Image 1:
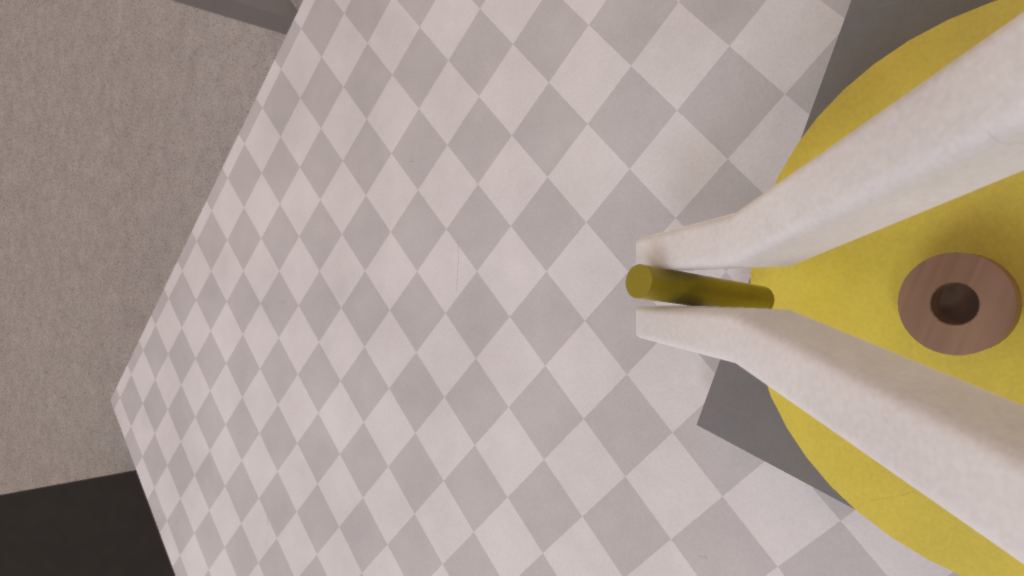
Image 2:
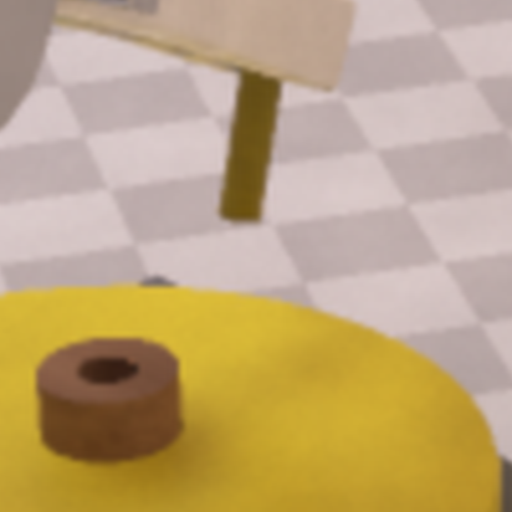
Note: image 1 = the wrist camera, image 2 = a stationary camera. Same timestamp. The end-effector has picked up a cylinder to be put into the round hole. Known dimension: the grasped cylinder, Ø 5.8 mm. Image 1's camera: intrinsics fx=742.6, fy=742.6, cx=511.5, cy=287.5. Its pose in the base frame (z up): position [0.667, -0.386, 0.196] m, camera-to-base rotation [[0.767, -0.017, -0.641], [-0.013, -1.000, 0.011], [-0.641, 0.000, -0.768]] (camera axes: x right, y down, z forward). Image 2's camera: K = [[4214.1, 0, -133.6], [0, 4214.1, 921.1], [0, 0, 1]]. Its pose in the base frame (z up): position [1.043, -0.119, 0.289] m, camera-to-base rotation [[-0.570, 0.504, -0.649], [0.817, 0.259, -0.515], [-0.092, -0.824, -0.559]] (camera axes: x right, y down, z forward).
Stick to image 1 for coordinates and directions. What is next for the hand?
Tilt the cylinder's back end 11° right and 6° down in the image, pivoting on its tip. Shift the cylinder 31.9 mm right. Then push it straight in.
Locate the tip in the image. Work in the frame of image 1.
[761, 300]
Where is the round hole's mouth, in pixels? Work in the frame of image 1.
[954, 303]
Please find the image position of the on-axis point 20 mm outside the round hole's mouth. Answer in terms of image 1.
[930, 305]
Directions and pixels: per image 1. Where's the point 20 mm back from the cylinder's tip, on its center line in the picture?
[698, 290]
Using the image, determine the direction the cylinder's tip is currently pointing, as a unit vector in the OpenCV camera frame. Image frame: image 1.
[0.78, 0.10, 0.62]
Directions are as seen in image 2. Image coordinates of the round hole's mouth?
[107, 369]
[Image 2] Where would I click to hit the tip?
[239, 216]
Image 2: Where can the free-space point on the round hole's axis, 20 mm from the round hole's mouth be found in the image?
[97, 225]
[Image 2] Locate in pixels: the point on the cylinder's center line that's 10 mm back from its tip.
[251, 142]
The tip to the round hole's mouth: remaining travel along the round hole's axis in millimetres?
7.6 mm
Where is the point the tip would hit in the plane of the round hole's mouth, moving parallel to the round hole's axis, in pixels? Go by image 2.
[242, 269]
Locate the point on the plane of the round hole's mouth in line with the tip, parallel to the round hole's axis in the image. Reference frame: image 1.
[775, 300]
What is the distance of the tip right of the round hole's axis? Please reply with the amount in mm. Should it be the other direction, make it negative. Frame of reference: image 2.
18.0
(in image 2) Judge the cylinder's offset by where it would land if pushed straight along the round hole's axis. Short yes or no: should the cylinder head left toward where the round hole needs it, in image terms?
Yes
